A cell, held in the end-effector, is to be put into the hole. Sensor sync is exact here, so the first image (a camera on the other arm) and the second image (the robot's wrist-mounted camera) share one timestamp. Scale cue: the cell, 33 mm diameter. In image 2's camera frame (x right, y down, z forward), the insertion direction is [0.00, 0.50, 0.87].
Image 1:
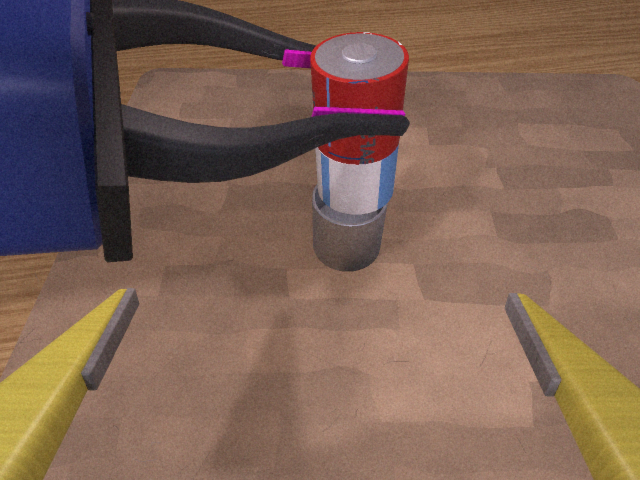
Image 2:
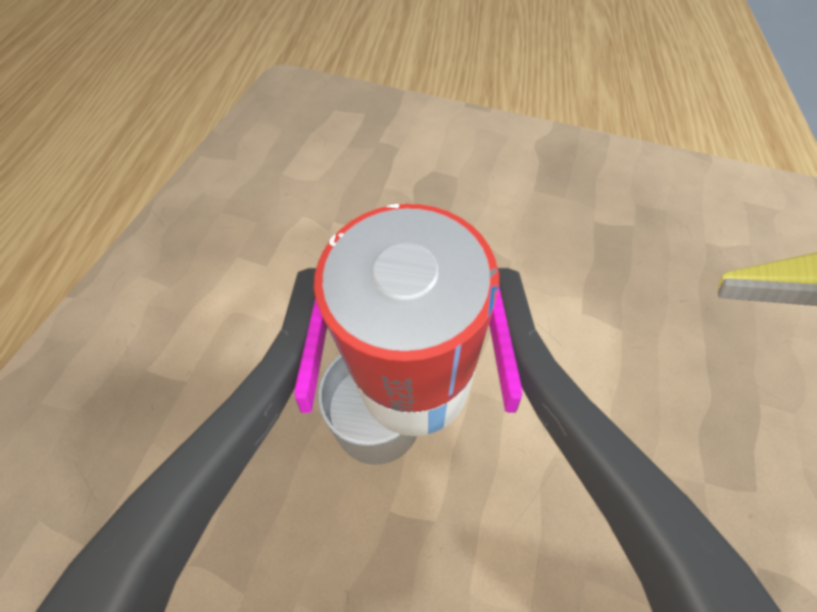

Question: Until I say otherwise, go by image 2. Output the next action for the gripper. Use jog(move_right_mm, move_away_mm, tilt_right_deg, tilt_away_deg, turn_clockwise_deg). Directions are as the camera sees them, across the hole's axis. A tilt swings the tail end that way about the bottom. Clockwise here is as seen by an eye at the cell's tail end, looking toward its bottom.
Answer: jog(-14.8, 6.1, 2, 1, 0)
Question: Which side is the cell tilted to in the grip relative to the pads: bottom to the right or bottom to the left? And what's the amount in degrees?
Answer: right, 2 deg
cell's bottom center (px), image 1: (355, 187)
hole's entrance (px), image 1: (349, 196)
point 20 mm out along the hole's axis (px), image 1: (352, 166)
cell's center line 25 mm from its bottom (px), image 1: (356, 141)
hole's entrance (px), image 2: (370, 391)
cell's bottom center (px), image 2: (414, 380)
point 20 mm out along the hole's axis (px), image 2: (365, 371)
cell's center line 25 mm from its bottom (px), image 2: (412, 349)
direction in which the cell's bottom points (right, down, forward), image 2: [0.04, 0.48, 0.88]
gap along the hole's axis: 22.8 mm
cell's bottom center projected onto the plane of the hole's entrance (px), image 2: (413, 402)
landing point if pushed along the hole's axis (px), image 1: (352, 221)
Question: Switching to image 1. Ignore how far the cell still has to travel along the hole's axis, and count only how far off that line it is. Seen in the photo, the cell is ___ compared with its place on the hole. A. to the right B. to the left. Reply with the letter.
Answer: A
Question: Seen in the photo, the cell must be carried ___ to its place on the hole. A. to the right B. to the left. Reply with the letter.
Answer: B
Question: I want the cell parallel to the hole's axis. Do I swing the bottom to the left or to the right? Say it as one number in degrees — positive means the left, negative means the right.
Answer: +2
